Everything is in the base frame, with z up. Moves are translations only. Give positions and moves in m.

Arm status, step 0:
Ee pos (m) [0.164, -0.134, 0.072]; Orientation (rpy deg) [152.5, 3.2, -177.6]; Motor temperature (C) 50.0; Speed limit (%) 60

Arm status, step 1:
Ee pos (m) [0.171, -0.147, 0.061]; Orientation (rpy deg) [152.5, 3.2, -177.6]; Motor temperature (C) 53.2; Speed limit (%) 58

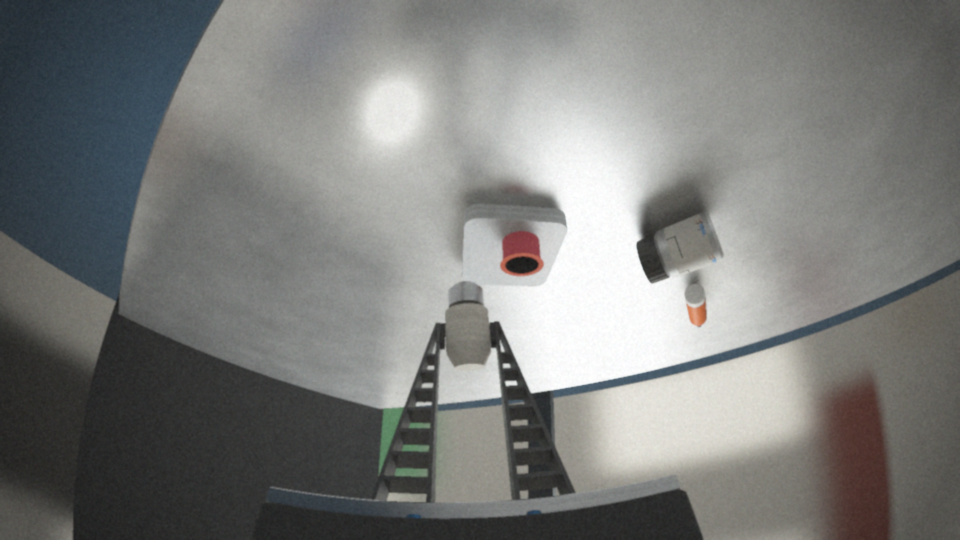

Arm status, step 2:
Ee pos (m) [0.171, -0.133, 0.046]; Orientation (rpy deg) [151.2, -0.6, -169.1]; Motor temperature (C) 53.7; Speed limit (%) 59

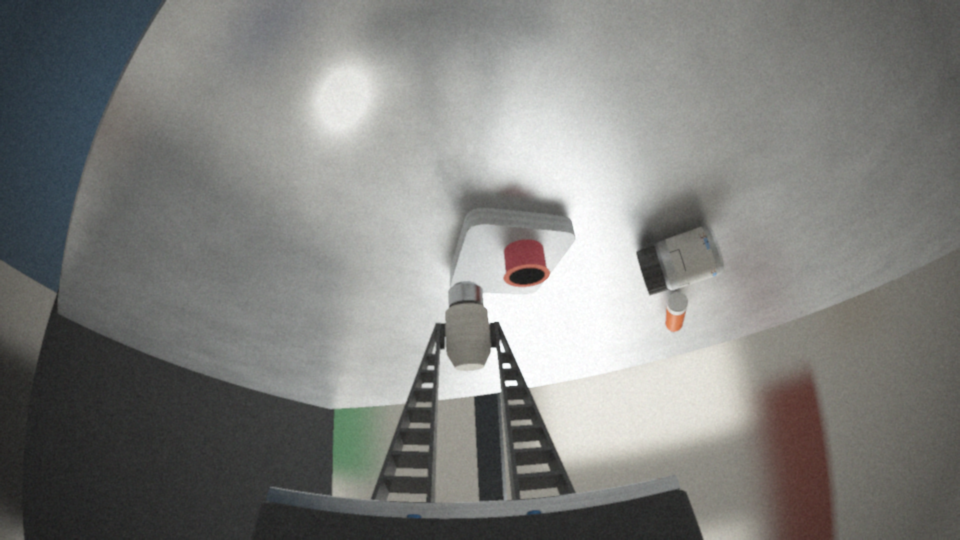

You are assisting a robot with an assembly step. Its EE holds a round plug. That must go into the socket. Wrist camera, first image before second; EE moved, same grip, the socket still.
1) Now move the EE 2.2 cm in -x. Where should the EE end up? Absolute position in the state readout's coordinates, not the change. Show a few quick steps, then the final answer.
Now at [0.171, -0.133, 0.046]
Move by [-0.022, 0.000, 0.000]
x: 0.171 - 0.022 = 0.149
y: -0.133 + 0.000 = -0.133
z: 0.046 + 0.000 = 0.046
So: [0.149, -0.133, 0.046]
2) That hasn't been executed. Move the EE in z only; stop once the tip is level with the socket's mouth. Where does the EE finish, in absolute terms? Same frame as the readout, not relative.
[0.171, -0.133, 0.046]
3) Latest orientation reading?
[151.2, -0.6, -169.1]
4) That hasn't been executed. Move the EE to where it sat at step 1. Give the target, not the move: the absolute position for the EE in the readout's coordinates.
[0.171, -0.147, 0.061]
